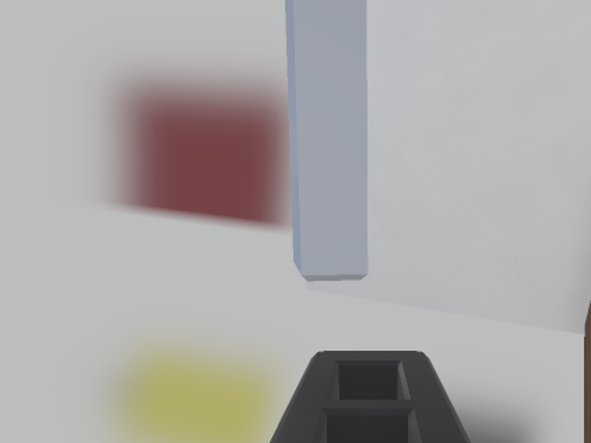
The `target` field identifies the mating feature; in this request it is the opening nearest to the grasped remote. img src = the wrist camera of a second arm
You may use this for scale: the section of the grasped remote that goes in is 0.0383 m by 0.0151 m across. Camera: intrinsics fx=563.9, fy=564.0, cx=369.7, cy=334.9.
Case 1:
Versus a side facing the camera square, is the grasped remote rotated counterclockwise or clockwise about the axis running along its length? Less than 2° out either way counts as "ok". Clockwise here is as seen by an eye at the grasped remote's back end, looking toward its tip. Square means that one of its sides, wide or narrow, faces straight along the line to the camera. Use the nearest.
Counterclockwise

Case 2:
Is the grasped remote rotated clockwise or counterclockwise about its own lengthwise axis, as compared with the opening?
Counterclockwise

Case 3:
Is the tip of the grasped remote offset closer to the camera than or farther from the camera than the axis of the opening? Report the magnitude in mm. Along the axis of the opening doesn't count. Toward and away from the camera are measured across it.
Closer, 7.9 mm

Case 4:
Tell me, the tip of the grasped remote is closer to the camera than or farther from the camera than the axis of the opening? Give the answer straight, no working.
Closer

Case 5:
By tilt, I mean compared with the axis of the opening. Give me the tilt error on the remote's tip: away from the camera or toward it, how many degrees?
Away from the camera, 3°

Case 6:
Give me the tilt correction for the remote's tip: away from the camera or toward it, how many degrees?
Toward the camera, 3°

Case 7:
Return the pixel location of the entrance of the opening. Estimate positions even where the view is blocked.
(368, 377)

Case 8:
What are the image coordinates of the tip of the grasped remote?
(326, 272)

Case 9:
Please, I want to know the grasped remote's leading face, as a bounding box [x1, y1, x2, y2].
[299, 265, 360, 281]

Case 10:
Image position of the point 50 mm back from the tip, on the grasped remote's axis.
(322, 64)

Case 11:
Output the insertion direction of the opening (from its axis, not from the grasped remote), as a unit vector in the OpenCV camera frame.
[0.00, 0.99, 0.17]

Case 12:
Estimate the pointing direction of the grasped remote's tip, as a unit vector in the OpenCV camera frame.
[0.00, 0.98, 0.22]

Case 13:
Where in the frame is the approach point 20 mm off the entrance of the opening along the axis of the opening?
(367, 307)

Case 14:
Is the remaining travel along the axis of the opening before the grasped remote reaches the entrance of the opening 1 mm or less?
No

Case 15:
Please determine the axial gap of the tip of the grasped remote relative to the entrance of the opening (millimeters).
30.0 mm

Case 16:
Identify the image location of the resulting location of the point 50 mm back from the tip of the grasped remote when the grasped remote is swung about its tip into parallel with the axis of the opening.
(323, 66)

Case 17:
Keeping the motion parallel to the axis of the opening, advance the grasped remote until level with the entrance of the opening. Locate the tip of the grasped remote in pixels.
(327, 385)
